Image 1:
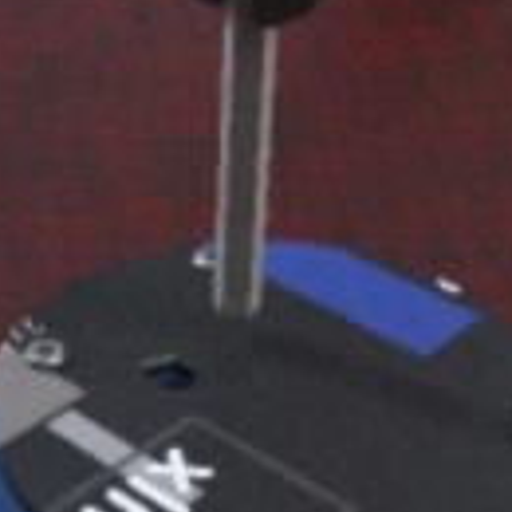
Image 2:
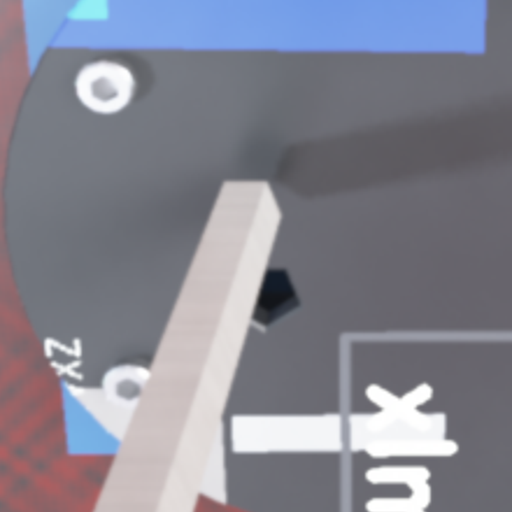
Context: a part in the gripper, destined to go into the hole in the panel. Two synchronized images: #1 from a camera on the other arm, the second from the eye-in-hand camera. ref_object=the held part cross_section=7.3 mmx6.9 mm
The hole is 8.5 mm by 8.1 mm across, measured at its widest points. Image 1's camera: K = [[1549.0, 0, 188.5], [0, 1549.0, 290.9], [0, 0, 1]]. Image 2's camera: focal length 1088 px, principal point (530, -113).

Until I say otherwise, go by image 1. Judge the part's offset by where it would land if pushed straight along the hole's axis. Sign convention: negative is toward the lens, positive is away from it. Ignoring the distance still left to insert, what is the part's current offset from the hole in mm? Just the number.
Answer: 12.6
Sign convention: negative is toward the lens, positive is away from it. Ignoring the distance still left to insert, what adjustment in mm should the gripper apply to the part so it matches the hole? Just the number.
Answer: -12.6
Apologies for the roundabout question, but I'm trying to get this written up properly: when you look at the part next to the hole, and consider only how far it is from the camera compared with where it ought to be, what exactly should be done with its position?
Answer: Move it closer to the camera
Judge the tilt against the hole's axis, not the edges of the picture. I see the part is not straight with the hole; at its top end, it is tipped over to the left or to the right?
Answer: It is tipped to the left.
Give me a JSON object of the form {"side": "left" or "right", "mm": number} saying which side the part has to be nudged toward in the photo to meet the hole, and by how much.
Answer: {"side": "left", "mm": 9.3}
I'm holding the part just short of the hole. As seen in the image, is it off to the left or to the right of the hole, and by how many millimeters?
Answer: To the right, 9.3 mm
